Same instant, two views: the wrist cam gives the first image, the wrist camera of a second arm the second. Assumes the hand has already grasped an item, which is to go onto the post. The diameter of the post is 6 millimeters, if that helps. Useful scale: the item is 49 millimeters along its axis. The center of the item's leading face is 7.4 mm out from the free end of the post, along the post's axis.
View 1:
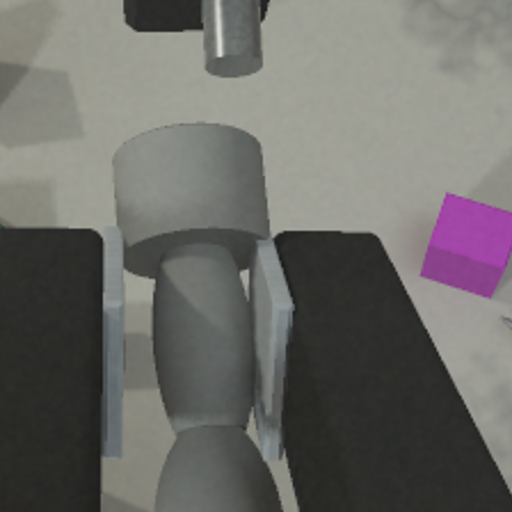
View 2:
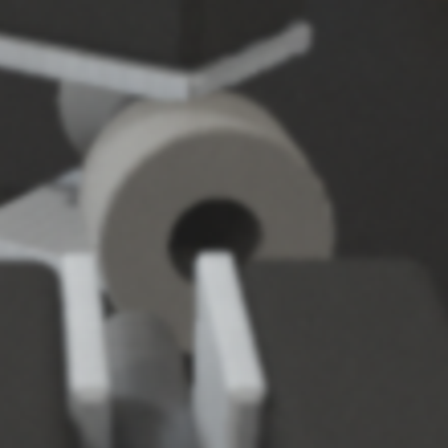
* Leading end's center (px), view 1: (186, 154)
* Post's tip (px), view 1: (233, 66)
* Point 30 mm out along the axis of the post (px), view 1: (247, 352)
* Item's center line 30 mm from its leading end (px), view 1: (210, 431)
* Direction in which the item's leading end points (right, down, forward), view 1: [-0.07, -0.95, 0.30]
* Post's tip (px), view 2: (133, 354)
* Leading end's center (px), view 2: (216, 244)
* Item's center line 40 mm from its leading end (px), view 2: (137, 98)
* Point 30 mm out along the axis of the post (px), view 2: (113, 204)
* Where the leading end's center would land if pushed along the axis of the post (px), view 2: (225, 283)
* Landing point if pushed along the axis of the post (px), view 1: (184, 88)

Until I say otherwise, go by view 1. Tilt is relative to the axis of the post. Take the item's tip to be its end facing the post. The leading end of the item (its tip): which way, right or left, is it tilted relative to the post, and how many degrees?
Left, 3°

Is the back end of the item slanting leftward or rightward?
It slants rightward.

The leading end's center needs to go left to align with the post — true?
No

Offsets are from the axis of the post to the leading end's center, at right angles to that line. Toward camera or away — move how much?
5.3 mm toward the camera.

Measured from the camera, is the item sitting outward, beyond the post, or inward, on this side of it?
Outward

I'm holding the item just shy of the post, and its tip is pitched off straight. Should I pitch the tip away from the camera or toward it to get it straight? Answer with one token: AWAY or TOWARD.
TOWARD

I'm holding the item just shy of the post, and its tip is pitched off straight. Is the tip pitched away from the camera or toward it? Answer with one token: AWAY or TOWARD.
AWAY

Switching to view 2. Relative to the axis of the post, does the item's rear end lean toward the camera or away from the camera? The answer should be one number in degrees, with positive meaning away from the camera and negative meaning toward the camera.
+1

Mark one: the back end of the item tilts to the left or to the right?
left

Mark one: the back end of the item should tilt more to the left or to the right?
right
